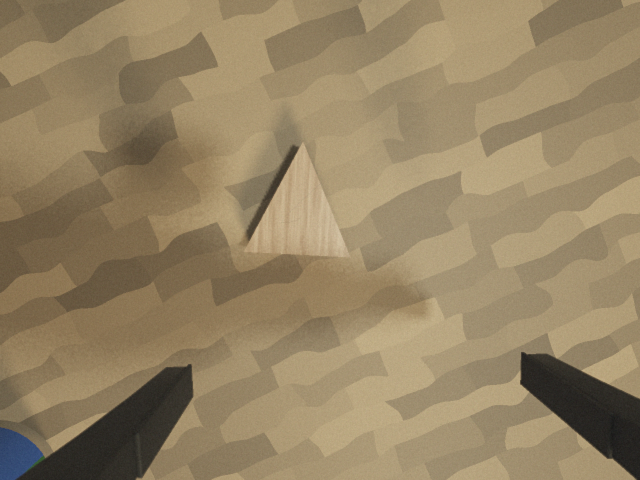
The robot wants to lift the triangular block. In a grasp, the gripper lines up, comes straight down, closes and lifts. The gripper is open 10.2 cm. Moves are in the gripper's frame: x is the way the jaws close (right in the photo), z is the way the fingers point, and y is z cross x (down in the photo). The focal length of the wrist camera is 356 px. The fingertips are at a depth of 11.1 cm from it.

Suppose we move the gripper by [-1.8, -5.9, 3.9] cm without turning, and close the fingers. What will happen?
A finger catches its edge, and pushes it aside.
